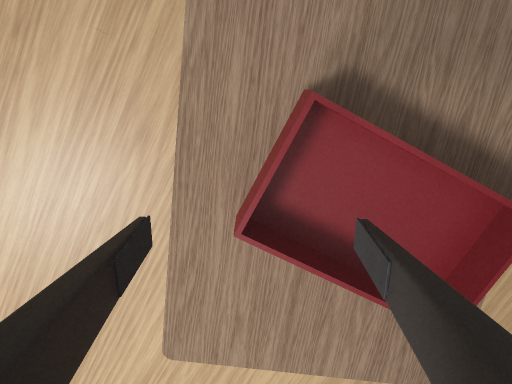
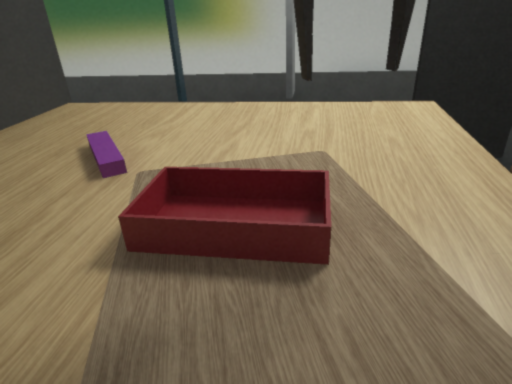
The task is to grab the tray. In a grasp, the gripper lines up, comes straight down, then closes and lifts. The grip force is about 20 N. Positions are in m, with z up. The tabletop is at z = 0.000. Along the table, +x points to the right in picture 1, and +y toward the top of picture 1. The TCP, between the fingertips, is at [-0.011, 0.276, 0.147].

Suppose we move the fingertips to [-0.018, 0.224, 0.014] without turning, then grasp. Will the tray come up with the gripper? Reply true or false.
true

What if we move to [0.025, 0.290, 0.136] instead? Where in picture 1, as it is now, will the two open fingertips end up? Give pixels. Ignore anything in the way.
[252, 185] and [446, 187]

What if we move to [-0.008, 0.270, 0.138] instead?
[167, 236] and [355, 238]
